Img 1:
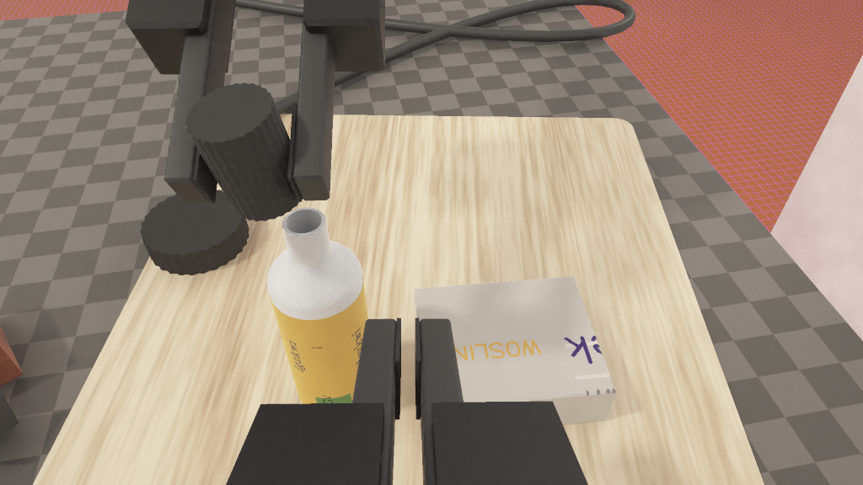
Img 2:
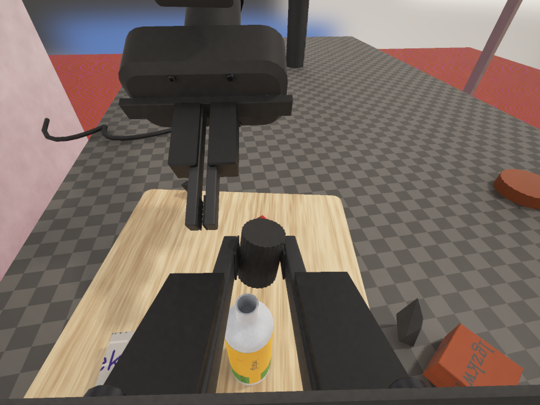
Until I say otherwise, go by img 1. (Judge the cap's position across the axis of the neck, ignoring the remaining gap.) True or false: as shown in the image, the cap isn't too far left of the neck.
False
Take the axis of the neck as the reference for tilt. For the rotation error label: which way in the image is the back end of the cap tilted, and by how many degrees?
Left, 9°
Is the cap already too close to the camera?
Yes
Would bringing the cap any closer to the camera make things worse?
Yes
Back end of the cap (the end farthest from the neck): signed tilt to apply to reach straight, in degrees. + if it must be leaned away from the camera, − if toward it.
6°
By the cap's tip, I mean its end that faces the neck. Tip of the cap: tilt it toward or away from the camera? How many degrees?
Toward, 6°
